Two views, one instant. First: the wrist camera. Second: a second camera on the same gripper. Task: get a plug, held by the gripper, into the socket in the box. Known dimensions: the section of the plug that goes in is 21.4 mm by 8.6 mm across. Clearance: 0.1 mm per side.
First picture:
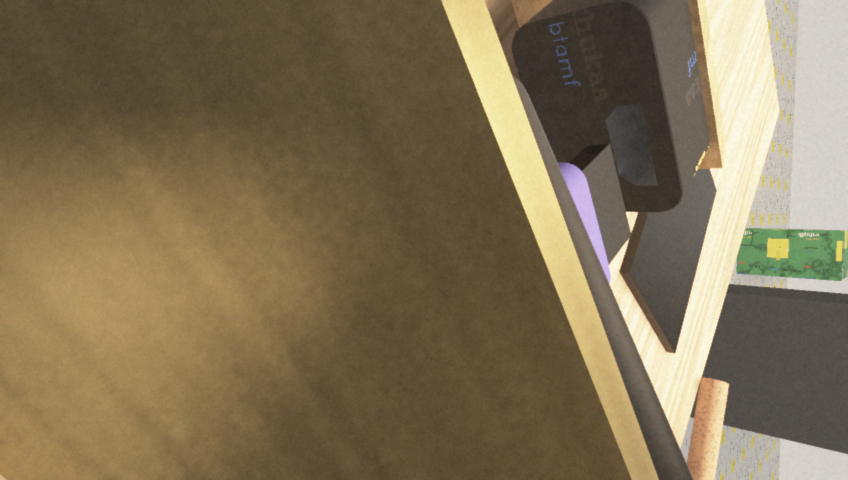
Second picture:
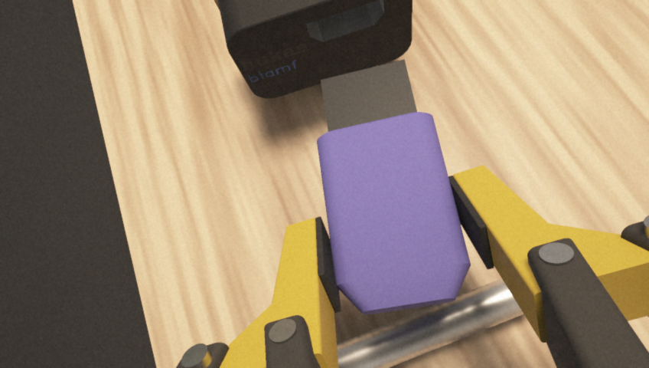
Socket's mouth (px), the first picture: (630, 147)
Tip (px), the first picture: (602, 191)
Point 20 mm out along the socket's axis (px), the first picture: (598, 193)
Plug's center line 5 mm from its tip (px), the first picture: (592, 201)
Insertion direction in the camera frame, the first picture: [0.55, -0.60, 0.58]
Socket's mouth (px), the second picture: (346, 22)
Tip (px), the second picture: (364, 78)
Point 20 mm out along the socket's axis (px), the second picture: (366, 80)
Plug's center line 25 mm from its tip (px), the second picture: (381, 166)
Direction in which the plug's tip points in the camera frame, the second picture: [-0.13, -0.92, 0.38]
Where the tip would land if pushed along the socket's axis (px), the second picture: (344, 21)
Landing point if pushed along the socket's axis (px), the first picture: (633, 144)
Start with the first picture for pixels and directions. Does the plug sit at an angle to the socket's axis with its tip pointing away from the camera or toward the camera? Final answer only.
Away
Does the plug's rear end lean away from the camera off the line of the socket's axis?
No
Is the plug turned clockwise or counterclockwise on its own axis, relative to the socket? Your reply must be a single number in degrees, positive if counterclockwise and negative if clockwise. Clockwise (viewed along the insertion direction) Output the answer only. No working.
2
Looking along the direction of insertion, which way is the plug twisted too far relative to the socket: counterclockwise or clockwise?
counterclockwise
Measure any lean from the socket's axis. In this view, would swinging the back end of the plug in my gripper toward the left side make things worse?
Yes
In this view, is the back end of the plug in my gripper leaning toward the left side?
Yes
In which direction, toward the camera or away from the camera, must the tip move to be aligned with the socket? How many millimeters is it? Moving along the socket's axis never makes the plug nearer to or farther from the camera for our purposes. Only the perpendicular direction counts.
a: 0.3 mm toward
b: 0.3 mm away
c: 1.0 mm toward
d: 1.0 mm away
d
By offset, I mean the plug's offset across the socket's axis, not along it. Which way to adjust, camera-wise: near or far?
Far.
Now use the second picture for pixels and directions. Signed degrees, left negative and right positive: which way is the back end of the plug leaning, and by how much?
-7°
